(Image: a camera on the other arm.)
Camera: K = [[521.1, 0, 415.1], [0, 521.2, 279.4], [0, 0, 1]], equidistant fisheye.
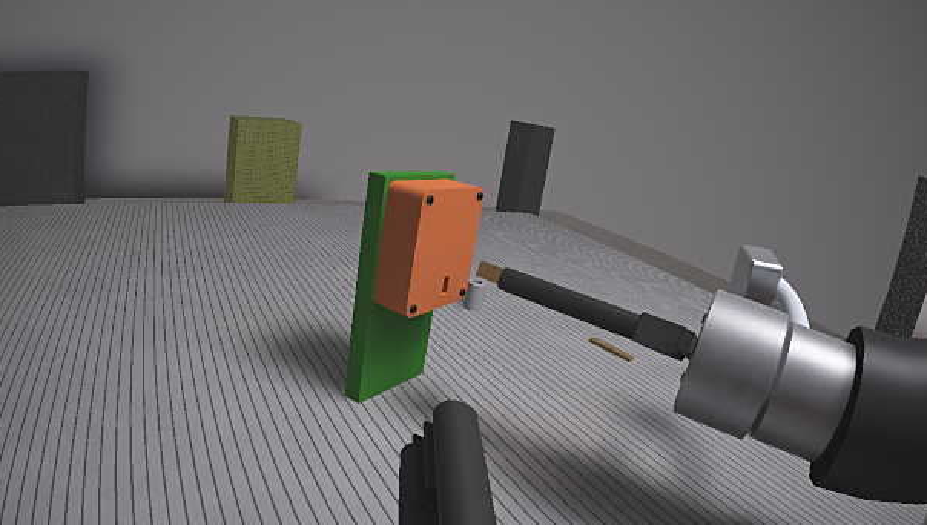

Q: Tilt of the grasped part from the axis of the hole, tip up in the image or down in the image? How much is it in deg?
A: up, 1 degree
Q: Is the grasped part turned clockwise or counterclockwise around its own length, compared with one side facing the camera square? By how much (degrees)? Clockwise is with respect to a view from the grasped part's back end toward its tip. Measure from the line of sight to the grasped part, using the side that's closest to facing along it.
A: Can't tell exactly from this view: somewhere between 16 degrees clockwise and 29 degrees counterclockwise. I'd look again from closer, or from another side.
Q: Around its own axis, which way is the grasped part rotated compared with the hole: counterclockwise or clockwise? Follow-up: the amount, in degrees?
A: Can't tell exactly from this view: somewhere between 36 degrees clockwise and 9 degrees counterclockwise. I'd look again from closer, or from another side.
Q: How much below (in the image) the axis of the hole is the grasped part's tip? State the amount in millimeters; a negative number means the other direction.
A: -16.6
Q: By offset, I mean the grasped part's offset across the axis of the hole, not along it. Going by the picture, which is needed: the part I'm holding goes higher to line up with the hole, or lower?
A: lower
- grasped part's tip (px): x=479, y=268
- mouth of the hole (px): x=445, y=285
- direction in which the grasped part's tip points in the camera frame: [-0.73, -0.32, 0.61]
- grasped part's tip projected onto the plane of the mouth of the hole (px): x=454, y=259
